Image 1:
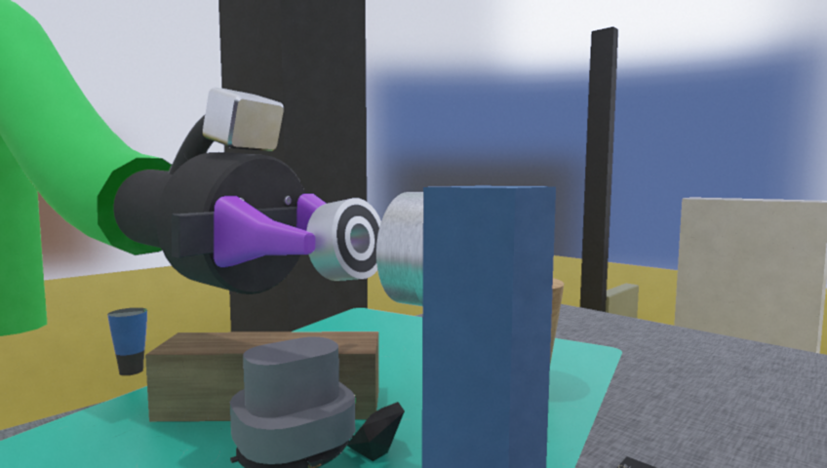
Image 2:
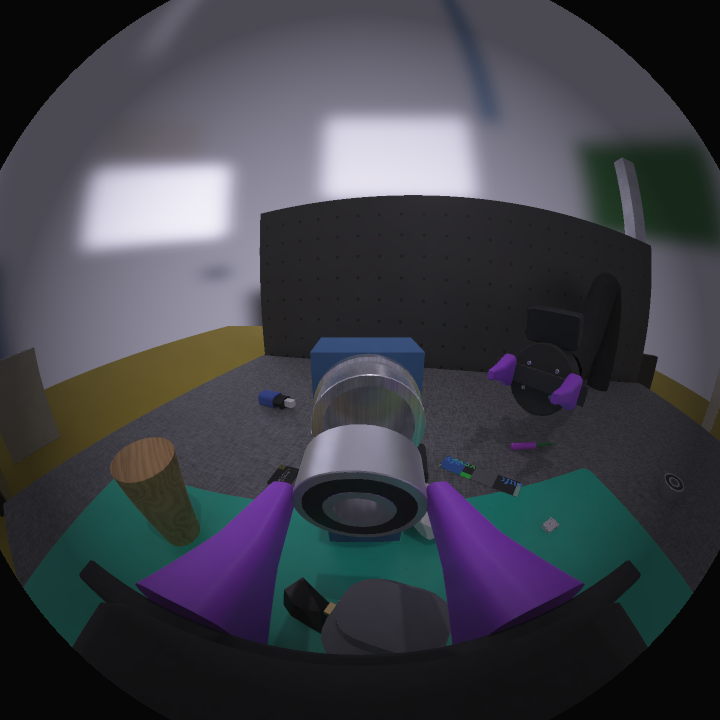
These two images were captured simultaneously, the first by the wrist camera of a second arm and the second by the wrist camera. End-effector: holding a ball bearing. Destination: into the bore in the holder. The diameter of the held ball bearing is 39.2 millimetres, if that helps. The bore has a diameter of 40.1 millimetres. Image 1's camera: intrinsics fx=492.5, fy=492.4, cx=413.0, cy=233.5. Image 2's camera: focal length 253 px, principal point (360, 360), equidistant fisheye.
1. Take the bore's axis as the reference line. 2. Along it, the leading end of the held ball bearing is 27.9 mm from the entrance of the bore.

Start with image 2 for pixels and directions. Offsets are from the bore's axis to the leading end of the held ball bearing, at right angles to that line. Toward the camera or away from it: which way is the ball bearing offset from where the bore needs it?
Toward

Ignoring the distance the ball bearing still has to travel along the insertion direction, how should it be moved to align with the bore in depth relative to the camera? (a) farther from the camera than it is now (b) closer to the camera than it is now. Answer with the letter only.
a
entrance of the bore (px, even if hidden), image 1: (406, 247)
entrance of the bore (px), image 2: (368, 429)
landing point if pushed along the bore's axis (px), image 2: (361, 424)

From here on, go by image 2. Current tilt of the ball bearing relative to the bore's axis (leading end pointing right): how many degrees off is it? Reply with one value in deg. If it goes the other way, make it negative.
4
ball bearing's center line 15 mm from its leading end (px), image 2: (359, 506)

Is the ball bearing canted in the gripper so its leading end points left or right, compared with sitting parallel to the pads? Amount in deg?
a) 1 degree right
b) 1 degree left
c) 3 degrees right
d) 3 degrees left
c
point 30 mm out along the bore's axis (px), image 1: (353, 243)
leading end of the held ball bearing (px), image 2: (362, 468)
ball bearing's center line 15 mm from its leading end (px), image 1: (337, 241)
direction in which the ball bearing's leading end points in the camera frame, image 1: [0.82, -0.11, -0.56]
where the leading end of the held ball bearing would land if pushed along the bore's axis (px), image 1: (410, 242)

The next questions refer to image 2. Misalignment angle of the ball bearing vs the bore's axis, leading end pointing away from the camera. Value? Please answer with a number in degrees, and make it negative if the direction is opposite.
-10

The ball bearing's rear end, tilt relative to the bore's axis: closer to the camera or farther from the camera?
farther
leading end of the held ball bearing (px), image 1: (360, 238)
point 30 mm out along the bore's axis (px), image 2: (371, 476)
